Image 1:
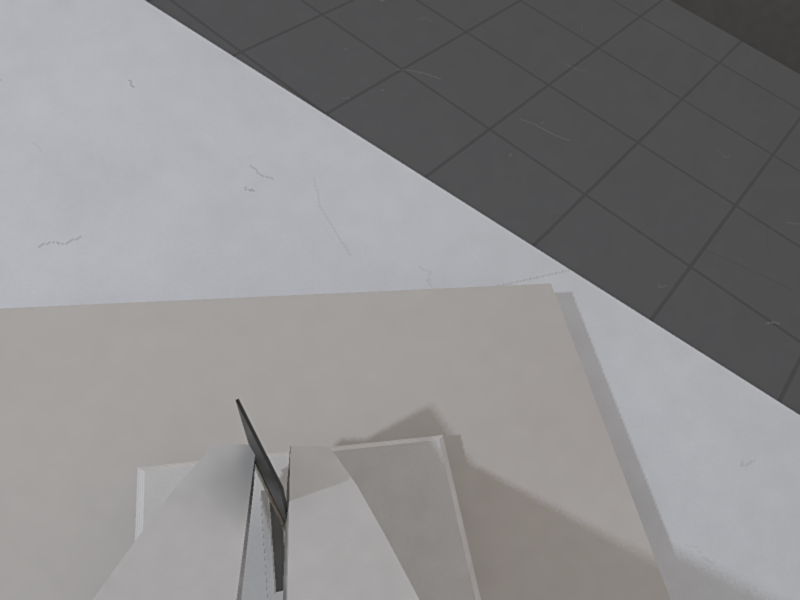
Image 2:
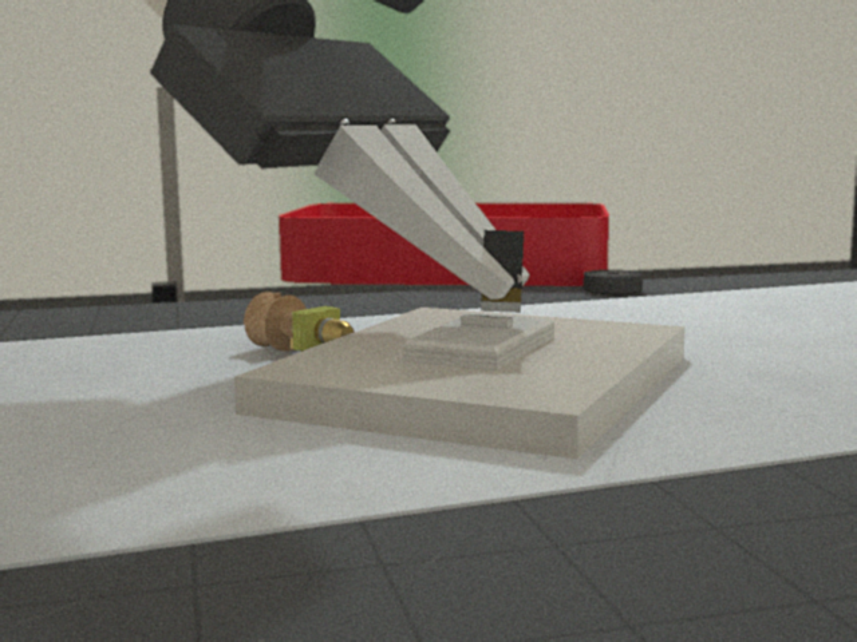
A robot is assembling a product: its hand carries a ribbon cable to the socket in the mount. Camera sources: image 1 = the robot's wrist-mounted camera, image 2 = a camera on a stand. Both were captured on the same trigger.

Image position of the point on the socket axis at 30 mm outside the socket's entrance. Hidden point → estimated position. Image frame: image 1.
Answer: [285, 491]
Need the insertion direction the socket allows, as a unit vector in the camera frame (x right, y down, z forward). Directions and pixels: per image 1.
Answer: [-0.18, 0.57, 0.80]
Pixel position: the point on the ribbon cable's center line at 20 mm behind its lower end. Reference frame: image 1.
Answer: [266, 472]
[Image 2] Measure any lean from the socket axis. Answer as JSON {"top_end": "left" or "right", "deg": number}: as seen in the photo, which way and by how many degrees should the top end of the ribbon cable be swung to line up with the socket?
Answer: {"top_end": "left", "deg": 2}
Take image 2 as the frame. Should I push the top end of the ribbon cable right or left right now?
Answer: Left
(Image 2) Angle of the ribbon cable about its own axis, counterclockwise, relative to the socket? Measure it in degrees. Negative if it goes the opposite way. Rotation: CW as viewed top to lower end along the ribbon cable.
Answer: 20
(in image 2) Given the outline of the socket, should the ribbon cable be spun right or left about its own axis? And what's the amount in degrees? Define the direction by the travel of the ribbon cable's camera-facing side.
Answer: 20 degrees left
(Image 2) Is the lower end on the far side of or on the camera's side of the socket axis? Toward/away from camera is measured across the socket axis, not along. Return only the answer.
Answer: camera's side
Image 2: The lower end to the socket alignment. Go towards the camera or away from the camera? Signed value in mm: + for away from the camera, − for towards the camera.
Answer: 2.2
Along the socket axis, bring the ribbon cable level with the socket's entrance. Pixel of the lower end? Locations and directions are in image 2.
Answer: [500, 317]
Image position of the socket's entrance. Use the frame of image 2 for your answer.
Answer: [486, 316]
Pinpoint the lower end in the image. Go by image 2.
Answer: [500, 311]
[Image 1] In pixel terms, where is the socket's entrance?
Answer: [278, 541]
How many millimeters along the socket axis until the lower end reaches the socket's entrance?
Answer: 2.3 mm
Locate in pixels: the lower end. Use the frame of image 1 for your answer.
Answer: [275, 506]
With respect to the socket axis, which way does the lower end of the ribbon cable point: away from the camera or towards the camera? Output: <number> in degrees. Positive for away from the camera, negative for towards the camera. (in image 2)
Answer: -6
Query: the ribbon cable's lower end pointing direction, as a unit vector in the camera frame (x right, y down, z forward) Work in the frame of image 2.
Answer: [-0.04, 0.99, 0.09]
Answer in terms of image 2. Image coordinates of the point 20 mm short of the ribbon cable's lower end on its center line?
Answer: [502, 263]
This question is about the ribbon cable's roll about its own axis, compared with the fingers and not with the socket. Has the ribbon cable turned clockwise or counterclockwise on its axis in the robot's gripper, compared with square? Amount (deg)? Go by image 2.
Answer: 29 degrees counterclockwise
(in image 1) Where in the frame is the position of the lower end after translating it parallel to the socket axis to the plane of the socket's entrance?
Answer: [275, 510]
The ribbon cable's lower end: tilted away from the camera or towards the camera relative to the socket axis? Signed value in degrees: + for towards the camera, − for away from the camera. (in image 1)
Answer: -1
